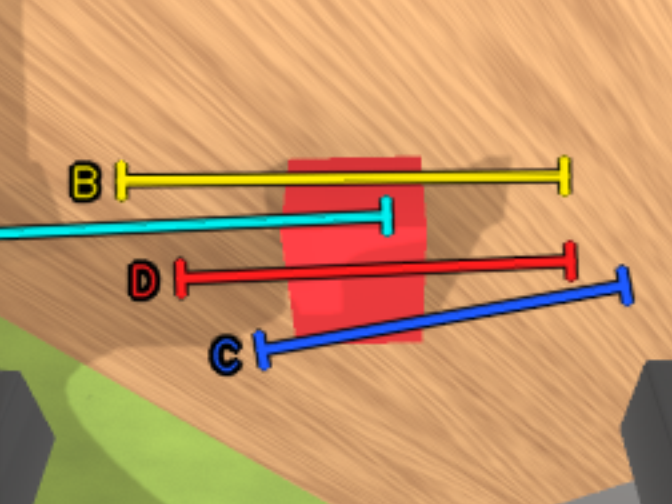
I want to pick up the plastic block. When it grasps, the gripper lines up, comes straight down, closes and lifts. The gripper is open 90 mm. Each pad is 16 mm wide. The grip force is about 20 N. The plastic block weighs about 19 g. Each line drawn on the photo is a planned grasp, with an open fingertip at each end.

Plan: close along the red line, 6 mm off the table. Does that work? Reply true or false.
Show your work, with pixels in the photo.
Open fingertips: [180, 278] and [570, 261]
Way in: clear.
The fingers overlap it by 15 mm from their tips.
Width at the pads: 28 mm
Once gripped, the pads press on it head-on.
Weight: about 19 g
Center of mass: [357, 252], 13 mm horizontally from the middle of where it's gripped
The pads can hold that.
Answer: true
